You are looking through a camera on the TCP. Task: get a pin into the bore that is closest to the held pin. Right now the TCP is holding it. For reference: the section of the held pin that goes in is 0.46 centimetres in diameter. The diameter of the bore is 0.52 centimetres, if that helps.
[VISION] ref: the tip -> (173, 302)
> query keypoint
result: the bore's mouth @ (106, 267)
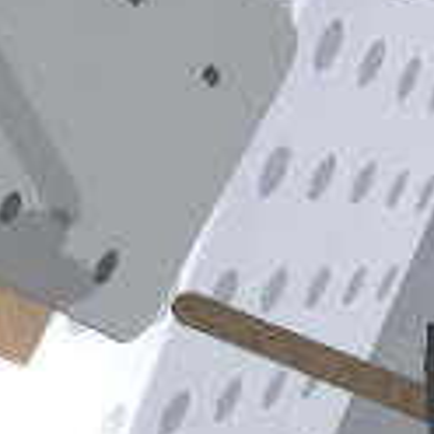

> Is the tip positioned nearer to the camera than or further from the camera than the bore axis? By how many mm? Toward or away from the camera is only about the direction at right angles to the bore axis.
further, 3.8 mm

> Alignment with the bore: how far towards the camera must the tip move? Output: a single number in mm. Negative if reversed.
3.8

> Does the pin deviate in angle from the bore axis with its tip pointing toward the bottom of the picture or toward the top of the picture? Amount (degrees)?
down, 5 degrees

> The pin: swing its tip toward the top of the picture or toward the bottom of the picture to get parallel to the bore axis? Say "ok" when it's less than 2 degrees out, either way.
up

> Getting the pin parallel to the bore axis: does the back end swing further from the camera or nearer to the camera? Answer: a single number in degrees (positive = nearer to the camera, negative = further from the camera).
11

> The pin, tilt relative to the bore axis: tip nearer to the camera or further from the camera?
nearer

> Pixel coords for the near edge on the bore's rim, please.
(98, 263)

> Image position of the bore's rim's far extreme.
(113, 271)

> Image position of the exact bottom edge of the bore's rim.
(97, 284)

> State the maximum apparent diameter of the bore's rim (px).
39 px

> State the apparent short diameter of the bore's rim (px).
17 px

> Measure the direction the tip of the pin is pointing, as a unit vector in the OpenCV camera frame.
[-0.93, -0.37, 0.04]

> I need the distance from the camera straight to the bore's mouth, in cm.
18.7 cm

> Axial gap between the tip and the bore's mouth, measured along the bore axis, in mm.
9.6 mm

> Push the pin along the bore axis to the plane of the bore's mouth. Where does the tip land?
(116, 272)
